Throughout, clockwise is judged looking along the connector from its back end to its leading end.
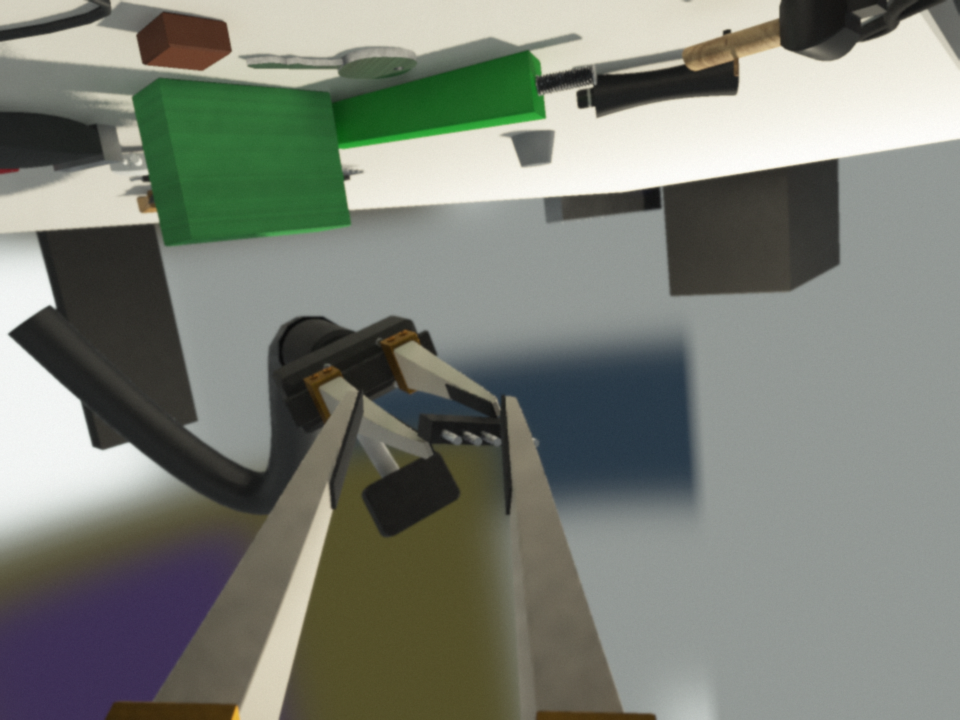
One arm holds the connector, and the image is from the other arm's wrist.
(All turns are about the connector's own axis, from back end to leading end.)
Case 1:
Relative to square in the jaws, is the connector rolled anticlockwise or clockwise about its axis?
anticlockwise
